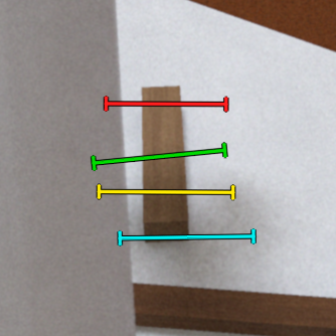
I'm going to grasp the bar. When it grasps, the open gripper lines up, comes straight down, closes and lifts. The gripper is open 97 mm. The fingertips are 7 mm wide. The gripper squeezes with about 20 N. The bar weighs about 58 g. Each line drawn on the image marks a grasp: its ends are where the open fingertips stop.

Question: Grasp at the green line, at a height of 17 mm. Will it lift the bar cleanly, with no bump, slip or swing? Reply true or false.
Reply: true
